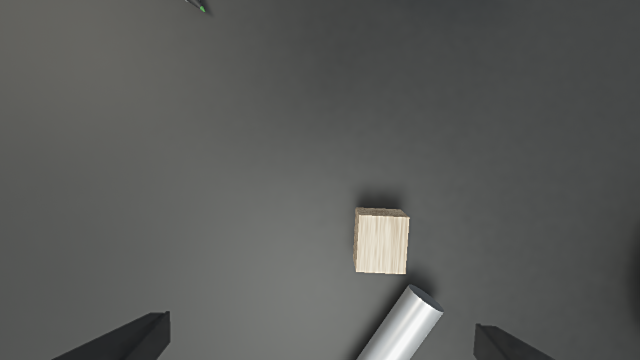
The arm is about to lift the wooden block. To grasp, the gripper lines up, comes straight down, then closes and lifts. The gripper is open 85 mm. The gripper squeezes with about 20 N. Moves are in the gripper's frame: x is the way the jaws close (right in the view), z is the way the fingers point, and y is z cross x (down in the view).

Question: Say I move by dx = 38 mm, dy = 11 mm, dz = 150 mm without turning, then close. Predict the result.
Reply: It's held firmly, and lifts cleanly.

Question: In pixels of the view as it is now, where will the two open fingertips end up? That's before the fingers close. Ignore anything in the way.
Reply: [318, 231] and [436, 235]
